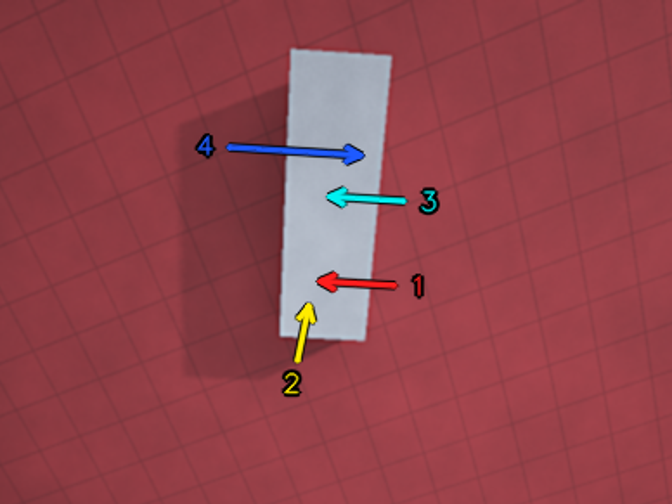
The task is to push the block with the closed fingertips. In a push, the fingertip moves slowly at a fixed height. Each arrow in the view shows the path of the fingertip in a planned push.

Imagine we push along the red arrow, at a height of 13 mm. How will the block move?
It slides, and turns clockwise by about 25° (seen from above).
